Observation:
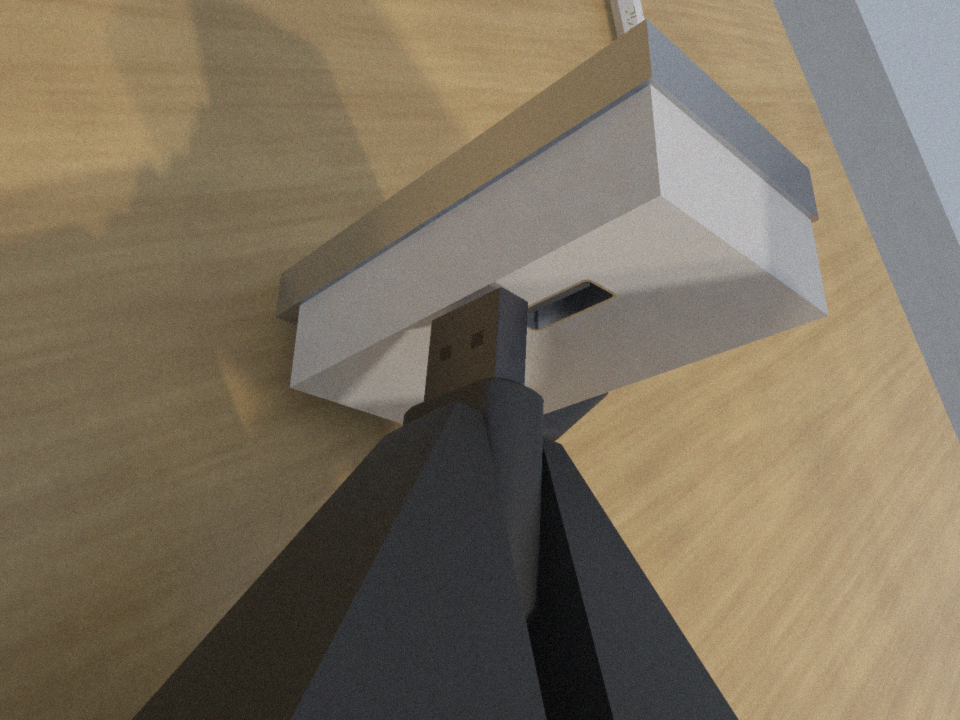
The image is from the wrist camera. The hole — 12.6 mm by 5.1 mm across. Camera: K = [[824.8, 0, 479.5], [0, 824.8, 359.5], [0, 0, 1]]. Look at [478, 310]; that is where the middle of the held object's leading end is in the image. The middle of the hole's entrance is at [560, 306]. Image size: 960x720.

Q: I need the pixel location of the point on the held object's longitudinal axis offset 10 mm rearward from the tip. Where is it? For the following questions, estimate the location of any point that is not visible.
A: [473, 388]
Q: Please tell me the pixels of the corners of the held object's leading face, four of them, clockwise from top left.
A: [430, 319], [501, 284], [529, 300], [458, 333]
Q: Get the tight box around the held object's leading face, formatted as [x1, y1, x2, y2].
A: [430, 284, 529, 333]
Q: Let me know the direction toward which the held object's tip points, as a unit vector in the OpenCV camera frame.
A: [0.06, -0.89, 0.45]
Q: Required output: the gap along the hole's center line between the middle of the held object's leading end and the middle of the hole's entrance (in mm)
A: 1.8 mm
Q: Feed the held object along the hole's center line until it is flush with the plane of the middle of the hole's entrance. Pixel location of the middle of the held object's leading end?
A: [479, 296]
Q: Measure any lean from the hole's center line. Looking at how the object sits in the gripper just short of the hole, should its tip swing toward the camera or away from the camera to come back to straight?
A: Its tip should swing 2° toward the camera.
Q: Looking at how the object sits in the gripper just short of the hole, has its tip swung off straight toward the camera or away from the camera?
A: Its tip has swung 2° away from the camera.
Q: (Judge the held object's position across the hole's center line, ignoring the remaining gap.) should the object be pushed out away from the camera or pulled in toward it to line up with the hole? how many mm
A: pushed out away from the camera, 2.6 mm
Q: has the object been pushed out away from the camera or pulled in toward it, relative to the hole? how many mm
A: pulled in toward the camera, 2.6 mm
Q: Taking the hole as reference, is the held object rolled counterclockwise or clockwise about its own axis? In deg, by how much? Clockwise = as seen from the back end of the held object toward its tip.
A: 0°
